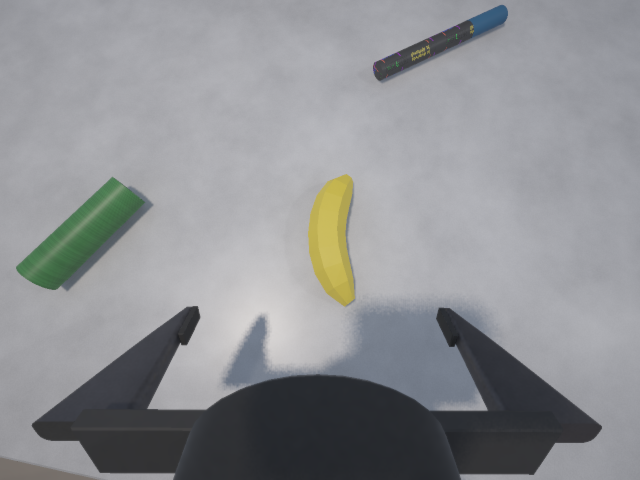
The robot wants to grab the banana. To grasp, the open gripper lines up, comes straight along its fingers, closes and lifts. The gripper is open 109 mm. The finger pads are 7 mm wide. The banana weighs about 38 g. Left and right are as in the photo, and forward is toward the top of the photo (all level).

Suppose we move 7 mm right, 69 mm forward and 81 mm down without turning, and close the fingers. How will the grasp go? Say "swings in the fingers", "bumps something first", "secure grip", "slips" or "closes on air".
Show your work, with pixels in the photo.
Open fingertips: [256, 226] and [397, 227]
Their height above the table: 5 mm
Way in: clear.
The fingers overlap it by 30 mm from their tips.
Width at the pads: 27 mm
Once gripped, the pads press on it head-on.
Weight: about 38 g
Center of mass: [331, 233]
The pads can hold that.
Answer: secure grip
